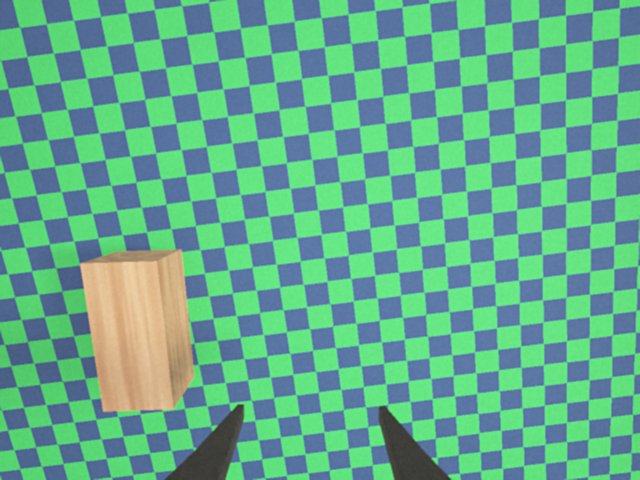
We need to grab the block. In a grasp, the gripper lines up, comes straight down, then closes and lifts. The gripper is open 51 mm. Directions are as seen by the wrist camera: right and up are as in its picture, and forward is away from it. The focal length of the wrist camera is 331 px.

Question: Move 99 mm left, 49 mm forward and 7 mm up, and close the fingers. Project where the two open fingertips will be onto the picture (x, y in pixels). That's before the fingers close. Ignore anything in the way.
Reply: [77, 349] and [175, 350]

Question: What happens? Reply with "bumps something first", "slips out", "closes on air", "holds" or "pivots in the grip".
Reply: bumps something first

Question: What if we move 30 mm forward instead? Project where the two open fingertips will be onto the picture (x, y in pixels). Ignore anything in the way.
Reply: [259, 377] and [367, 378]

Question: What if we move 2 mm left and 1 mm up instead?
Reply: [238, 408] and [372, 410]
